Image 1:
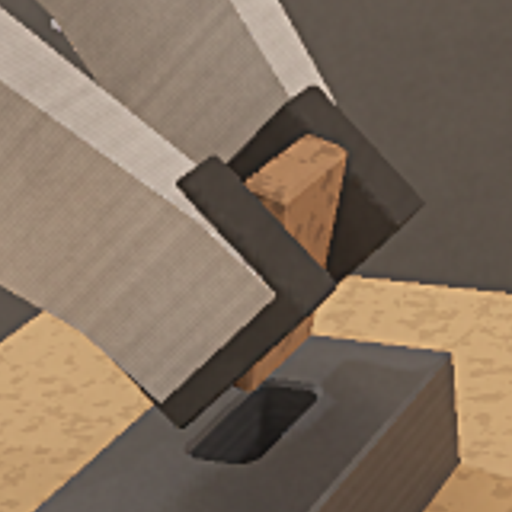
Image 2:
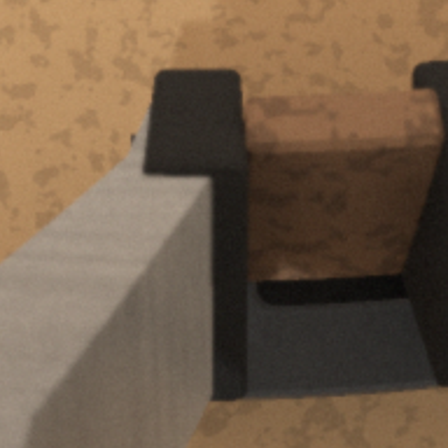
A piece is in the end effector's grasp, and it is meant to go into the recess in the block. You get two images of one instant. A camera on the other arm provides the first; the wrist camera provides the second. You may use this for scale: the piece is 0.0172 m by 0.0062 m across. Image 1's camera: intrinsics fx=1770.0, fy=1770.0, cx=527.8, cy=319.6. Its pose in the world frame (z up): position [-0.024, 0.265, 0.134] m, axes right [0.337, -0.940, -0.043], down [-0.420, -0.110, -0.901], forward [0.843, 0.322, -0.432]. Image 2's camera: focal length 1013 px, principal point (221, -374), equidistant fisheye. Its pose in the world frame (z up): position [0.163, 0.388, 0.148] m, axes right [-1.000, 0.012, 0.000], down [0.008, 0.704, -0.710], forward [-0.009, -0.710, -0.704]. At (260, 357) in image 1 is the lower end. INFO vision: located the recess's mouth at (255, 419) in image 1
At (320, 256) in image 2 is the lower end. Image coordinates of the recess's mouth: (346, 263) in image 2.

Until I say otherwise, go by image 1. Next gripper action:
Tilt the piece's tail end 14 degrees to the left and 9 degrees away from the viewer, pivoting on its lower end. Move the piece 1.7 mm to the left and 3.1 mm toward the viewer. Then slide it straight in.
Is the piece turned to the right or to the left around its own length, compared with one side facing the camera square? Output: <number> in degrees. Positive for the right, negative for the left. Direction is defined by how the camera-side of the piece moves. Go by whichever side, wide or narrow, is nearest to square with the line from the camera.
-22
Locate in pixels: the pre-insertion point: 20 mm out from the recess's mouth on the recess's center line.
(237, 275)
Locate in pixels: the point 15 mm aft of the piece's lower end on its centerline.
(279, 256)
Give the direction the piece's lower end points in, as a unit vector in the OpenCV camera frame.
[-0.23, 0.83, 0.51]
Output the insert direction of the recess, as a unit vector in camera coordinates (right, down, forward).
[0.04, 0.90, 0.43]
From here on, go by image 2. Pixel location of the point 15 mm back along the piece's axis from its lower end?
(332, 190)
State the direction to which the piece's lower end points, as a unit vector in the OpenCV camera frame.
[0.00, 0.88, 0.47]
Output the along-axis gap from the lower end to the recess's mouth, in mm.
7.1
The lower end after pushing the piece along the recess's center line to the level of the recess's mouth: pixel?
(315, 266)
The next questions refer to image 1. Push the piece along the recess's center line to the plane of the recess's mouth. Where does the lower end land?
(266, 406)
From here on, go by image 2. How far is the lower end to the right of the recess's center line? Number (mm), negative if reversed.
-3.5
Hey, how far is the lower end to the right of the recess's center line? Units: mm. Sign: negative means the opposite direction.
-3.5
